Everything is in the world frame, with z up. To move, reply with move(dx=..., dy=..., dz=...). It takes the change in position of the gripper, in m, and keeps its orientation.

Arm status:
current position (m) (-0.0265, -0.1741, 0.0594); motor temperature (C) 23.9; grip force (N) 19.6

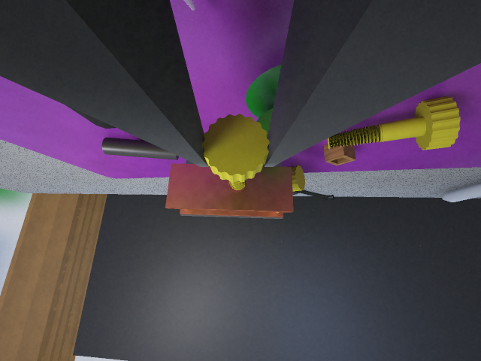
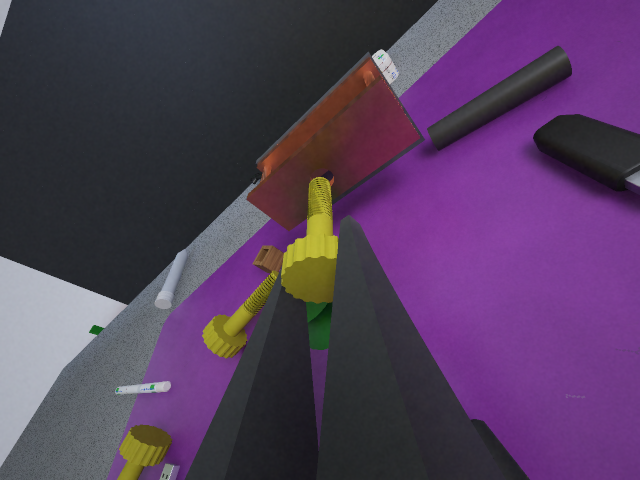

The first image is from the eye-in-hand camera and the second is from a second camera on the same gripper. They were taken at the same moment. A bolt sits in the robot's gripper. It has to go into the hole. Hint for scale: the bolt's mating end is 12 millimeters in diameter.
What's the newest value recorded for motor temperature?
23.9 C
